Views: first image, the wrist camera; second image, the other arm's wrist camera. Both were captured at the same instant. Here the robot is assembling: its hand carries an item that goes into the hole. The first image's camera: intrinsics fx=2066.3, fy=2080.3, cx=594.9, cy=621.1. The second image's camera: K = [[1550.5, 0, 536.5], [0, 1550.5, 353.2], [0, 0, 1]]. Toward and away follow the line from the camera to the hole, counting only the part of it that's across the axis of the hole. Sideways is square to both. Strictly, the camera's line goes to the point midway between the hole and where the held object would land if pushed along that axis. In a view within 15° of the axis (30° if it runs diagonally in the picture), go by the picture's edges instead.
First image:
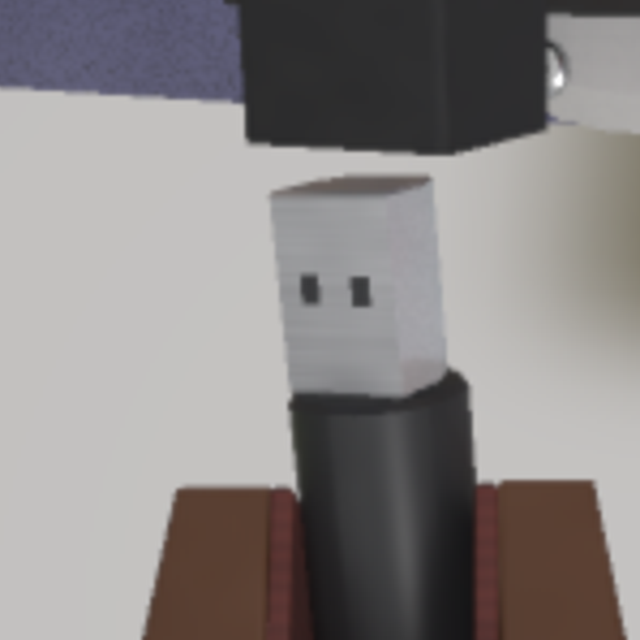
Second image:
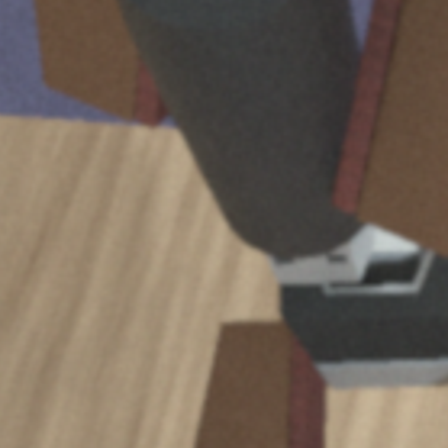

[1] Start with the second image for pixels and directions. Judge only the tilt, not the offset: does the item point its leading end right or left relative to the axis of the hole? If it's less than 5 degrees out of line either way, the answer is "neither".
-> neither
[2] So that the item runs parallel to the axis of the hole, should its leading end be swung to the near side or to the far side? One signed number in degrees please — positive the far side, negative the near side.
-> -1
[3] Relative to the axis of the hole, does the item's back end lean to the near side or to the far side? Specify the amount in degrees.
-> 1 degree to the near side
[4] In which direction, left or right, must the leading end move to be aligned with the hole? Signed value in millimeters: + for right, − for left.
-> 3
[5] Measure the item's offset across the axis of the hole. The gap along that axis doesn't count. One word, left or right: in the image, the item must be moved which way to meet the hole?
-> right
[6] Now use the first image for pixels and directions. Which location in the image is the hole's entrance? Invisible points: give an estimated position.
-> (400, 136)
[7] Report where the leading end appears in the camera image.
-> (360, 182)
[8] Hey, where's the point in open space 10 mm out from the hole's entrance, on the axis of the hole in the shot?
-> (407, 309)
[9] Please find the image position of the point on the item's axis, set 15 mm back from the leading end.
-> (383, 431)
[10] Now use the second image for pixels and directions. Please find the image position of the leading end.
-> (318, 234)
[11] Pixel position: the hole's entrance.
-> (371, 234)
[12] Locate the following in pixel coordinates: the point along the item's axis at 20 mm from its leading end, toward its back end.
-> (282, 126)
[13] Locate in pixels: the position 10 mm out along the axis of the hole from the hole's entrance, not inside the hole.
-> (352, 186)
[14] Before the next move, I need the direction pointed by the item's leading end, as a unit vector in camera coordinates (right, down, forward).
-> [-0.03, 0.24, 0.97]
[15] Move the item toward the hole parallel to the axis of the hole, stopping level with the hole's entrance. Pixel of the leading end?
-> (325, 246)
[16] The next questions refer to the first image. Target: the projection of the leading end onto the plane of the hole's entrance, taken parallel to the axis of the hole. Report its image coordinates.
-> (357, 132)
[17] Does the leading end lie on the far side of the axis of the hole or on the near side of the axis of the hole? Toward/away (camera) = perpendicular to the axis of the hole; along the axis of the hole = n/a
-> far side
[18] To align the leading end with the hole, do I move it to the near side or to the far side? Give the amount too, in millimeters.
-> 2 mm to the near side
